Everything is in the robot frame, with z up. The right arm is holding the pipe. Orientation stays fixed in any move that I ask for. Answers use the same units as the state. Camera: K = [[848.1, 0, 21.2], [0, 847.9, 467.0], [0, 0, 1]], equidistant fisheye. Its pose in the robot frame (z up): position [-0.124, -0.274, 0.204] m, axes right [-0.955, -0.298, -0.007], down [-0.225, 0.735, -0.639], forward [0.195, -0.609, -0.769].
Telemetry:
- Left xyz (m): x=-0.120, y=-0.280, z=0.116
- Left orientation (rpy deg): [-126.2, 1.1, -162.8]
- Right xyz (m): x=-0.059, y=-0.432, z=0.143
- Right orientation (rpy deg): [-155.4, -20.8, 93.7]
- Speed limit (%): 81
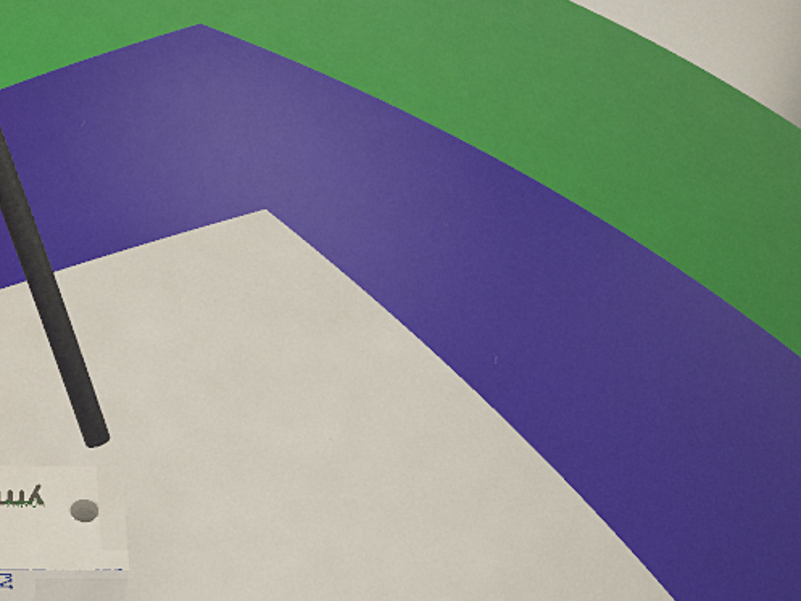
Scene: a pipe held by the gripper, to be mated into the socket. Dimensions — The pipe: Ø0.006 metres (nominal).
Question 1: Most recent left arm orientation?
[-126.2, 1.1, -162.8]

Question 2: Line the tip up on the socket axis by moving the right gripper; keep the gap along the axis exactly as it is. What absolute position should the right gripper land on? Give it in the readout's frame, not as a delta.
x=-0.057, y=-0.432, z=0.143

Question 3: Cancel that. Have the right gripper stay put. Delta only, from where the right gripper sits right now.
x=0.000, y=0.000, z=0.000
